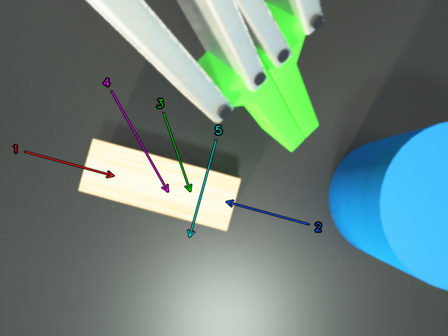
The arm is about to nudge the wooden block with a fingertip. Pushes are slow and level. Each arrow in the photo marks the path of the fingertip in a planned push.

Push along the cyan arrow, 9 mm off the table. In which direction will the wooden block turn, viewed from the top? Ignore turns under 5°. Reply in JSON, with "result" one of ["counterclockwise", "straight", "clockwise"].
{"result": "clockwise"}
